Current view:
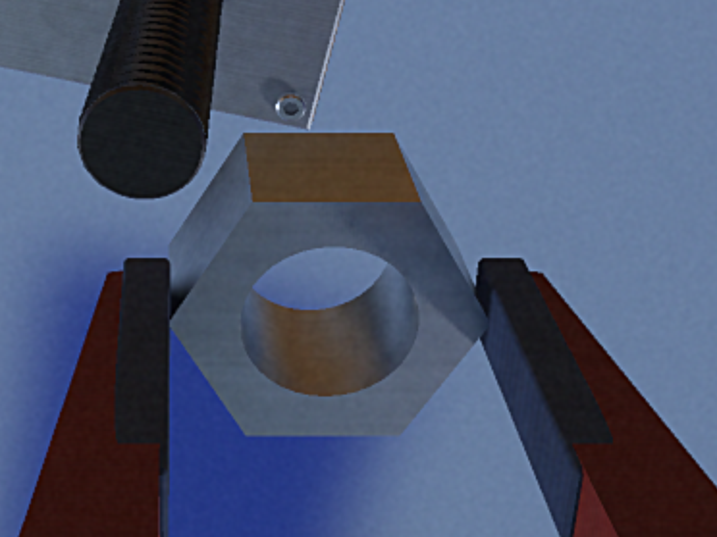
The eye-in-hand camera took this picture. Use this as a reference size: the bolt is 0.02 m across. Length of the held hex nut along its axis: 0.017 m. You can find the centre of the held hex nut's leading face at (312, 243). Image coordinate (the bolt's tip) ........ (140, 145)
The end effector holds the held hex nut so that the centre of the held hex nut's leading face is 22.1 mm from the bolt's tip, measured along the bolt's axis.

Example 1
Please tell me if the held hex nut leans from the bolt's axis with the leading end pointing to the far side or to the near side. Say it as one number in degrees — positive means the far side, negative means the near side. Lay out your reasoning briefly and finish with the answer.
Leading end at (312, 243)
10 mm back along its center line: (322, 288)
If it were straight, that would be at (315, 289)
The difference has a component of 1.3 px to the near side
At about 6.97 px/mm, that's 1.3 / 6.97 = 0.2 mm
Its tail end leans asin(0.2 / 10) = 1° that way, so its leading end points to the far side
Answer: 1
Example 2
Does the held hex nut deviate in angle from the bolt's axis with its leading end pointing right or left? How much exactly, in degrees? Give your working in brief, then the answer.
Leading end at (312, 243)
10 mm back along its center line: (322, 288)
If it were straight, that would be at (315, 289)
The difference has a component of 6.3 px right
At about 8.36 px/mm, that's 6.3 / 8.36 = 0.8 mm
Its tail end leans asin(0.8 / 10) = 5° that way, so its leading end points left
Answer: left, 5°
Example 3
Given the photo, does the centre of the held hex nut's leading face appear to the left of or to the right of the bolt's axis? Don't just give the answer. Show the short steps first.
Leading end at (312, 243), bolt at (140, 145)
Gap along the axis ≈ 22.1 mm
Pushed straight on, it lands at (307, 159)
Its miss has a component of 166.8 px right
Scale that way ≈ 6.8 px/mm
Offset = 166.8 / 6.8 = 24.5 mm
Answer: right
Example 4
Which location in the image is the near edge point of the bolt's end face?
(143, 90)
